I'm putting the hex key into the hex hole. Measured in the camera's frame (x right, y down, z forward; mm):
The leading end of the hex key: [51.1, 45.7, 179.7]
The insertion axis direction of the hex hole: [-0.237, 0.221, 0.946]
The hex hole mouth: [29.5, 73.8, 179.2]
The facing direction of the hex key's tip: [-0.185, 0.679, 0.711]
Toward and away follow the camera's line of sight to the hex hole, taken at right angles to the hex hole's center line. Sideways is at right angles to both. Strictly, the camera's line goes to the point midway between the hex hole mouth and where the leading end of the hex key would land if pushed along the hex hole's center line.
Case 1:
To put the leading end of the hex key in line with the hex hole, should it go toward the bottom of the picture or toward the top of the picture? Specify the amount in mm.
Down, 31 mm

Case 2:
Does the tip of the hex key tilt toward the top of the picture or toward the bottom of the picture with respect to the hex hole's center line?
Down

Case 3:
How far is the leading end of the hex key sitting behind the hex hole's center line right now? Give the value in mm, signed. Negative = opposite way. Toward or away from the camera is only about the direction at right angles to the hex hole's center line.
+14
